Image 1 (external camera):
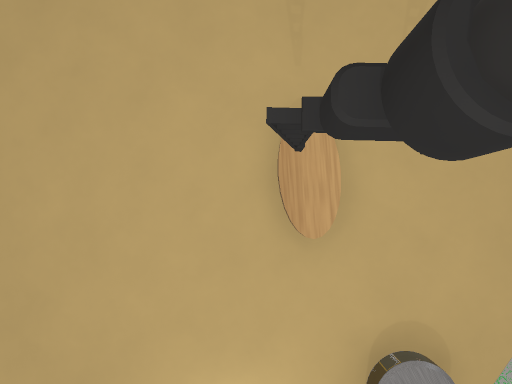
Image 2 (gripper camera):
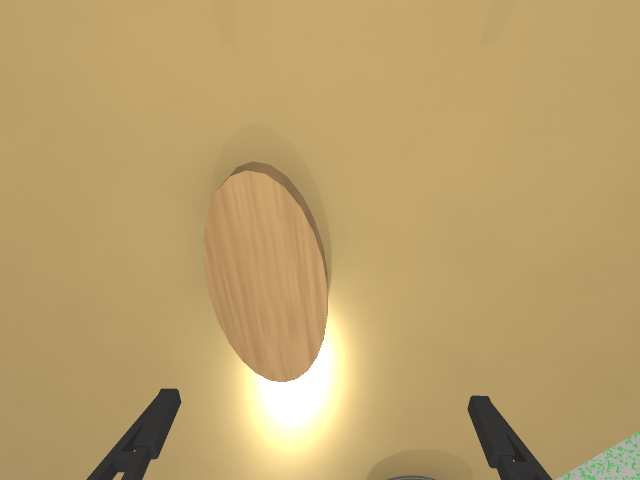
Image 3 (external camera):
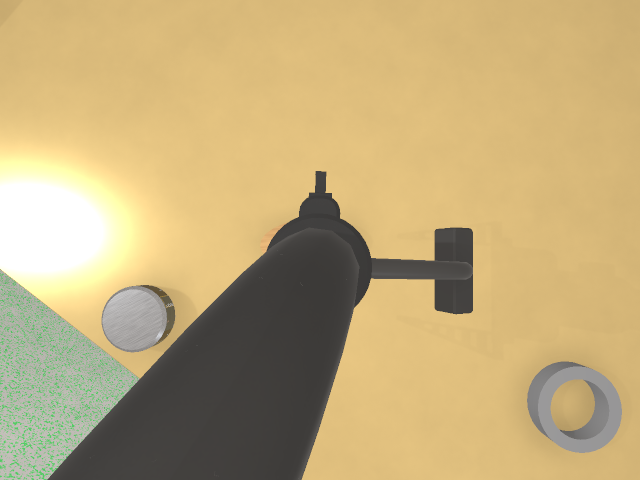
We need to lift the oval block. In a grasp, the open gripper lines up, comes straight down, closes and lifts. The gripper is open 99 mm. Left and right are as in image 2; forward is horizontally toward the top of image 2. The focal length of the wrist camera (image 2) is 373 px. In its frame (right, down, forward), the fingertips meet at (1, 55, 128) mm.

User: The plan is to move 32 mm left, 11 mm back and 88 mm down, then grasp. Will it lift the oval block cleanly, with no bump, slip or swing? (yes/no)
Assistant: yes
